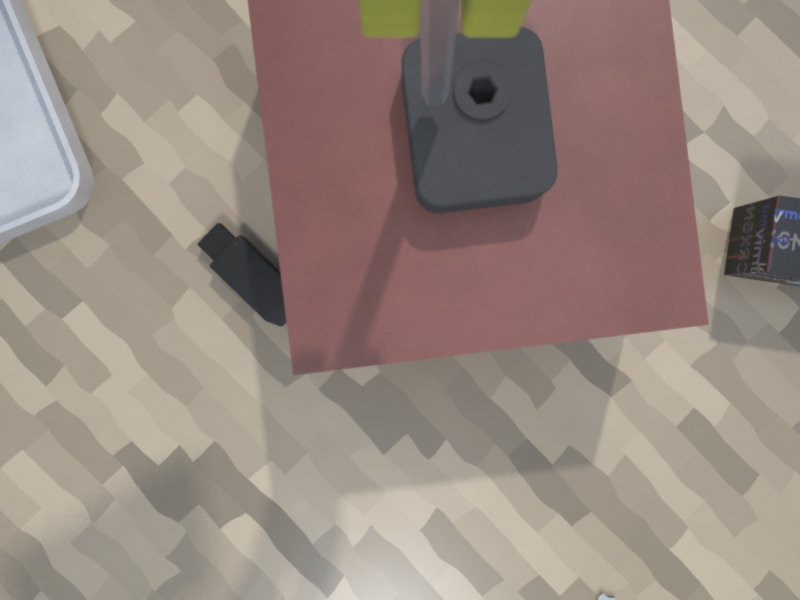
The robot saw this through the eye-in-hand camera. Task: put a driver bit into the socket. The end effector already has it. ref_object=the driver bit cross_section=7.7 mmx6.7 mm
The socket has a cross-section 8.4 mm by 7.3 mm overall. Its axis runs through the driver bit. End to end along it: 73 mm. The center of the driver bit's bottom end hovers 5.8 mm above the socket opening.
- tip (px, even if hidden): [435, 94]
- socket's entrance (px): [482, 90]
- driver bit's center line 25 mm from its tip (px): [436, 58]
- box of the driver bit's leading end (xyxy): [424, 84, 446, 105]
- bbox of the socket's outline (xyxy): [469, 77, 496, 103]
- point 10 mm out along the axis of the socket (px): [487, 77]
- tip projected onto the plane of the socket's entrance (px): [434, 101]
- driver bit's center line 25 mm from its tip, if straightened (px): [441, 57]
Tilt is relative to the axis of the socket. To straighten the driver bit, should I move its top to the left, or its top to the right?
Top to the right
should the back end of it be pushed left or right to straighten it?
right
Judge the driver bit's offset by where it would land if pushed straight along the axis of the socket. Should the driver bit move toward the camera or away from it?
away
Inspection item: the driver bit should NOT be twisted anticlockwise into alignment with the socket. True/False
False
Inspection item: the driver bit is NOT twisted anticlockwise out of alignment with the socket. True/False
True
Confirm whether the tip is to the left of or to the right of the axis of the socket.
left
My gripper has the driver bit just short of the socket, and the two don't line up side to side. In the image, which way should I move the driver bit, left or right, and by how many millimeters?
Right, 12.7 mm
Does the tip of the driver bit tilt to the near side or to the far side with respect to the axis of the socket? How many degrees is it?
1° to the far side
